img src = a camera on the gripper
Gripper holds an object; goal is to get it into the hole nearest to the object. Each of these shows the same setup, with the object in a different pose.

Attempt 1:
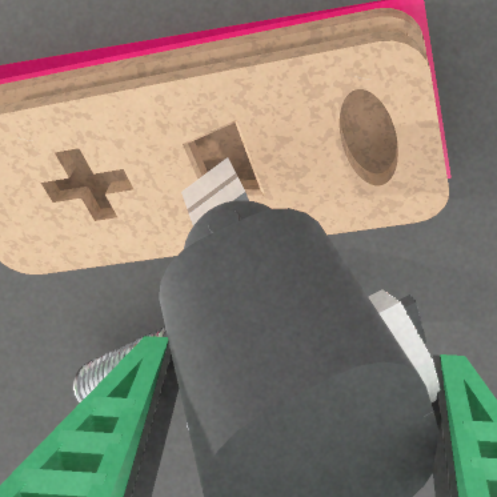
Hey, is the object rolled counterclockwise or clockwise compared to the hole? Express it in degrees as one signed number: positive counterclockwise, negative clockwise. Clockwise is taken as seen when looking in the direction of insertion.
+1.3
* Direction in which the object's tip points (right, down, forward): [-0.36, -0.42, 0.83]

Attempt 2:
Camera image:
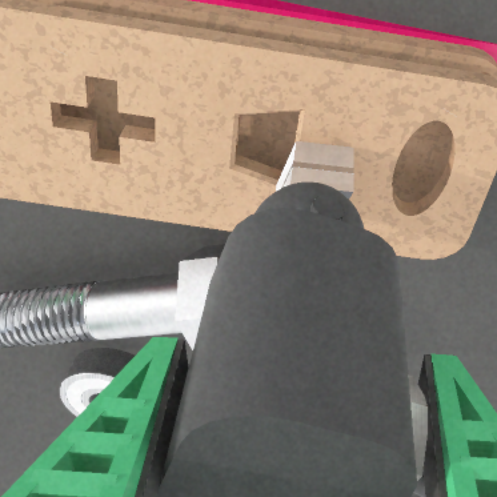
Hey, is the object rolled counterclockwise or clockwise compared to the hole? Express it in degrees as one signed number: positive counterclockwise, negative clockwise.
-11.9
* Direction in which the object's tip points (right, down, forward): [0.05, -0.57, 0.82]

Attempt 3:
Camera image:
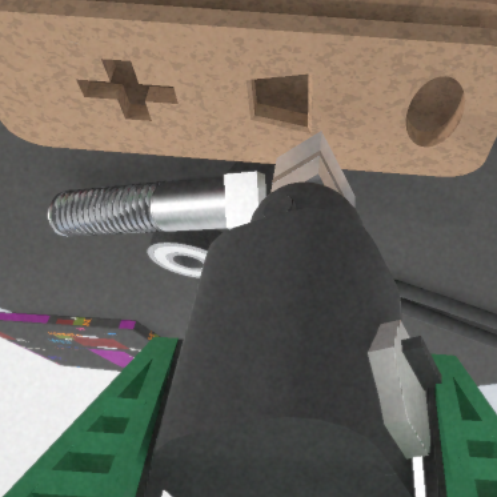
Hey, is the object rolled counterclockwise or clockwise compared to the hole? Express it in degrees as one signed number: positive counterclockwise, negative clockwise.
+25.7
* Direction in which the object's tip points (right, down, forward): [0.05, -0.57, 0.82]

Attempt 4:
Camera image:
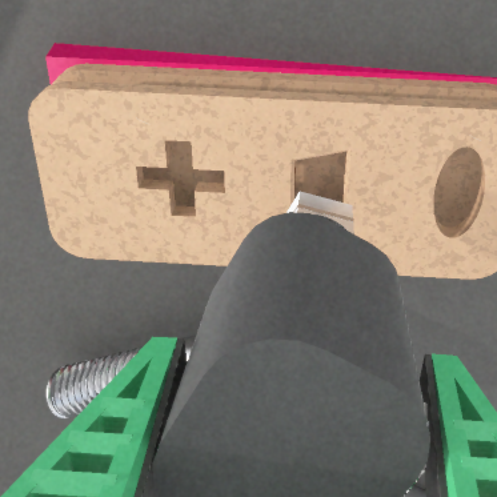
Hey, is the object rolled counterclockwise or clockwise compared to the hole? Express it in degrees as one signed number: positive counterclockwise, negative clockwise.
-27.8
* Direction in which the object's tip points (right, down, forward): [0.03, -0.30, 0.95]

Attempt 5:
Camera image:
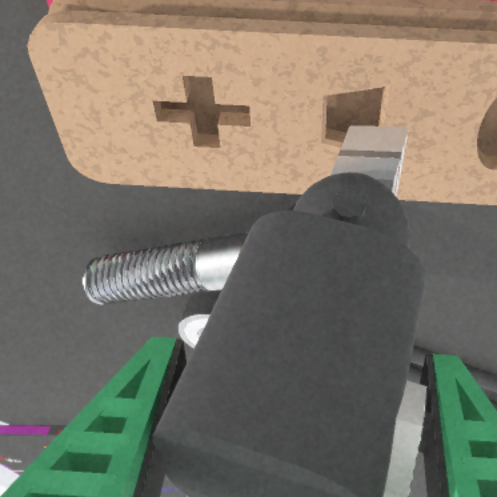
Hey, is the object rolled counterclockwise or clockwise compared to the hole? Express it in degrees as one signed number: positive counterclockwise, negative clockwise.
0.0
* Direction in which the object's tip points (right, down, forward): [0.29, -0.66, 0.70]

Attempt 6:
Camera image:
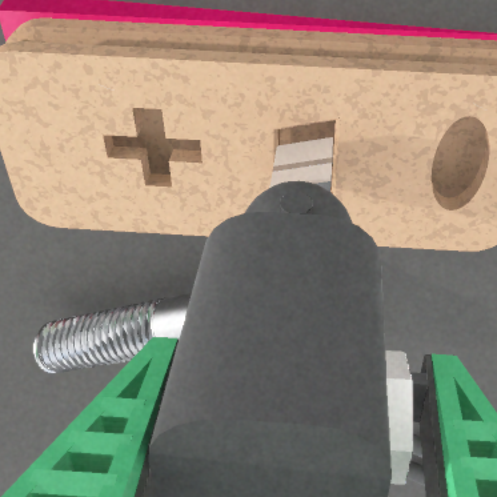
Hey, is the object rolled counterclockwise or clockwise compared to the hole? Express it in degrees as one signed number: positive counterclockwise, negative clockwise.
0.0
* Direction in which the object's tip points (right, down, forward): [0.05, -0.57, 0.82]

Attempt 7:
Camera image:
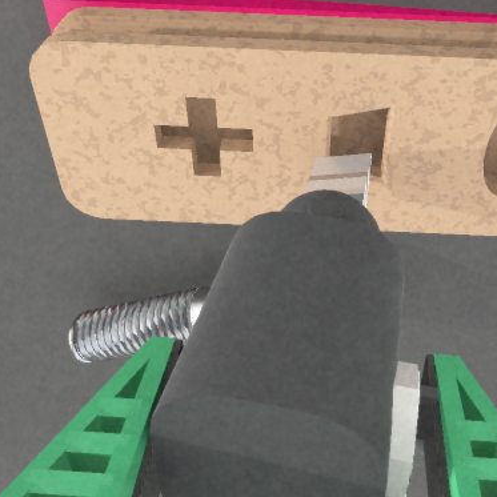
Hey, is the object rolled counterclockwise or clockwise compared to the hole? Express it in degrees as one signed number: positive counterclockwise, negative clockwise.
0.0
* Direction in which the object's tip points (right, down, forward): [0.18, -0.50, 0.85]

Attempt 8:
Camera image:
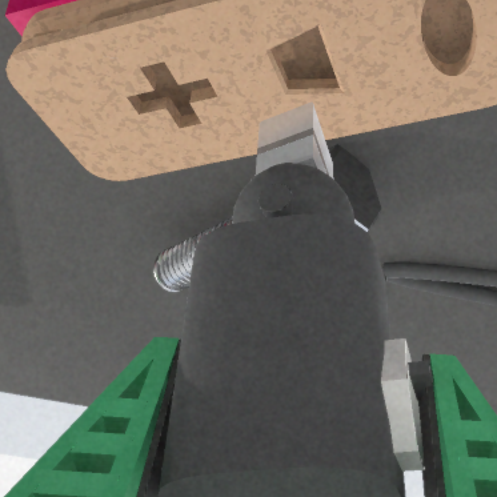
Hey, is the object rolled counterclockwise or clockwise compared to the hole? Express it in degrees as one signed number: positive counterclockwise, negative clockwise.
-3.2
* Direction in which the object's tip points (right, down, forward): [-0.01, -0.72, 0.69]
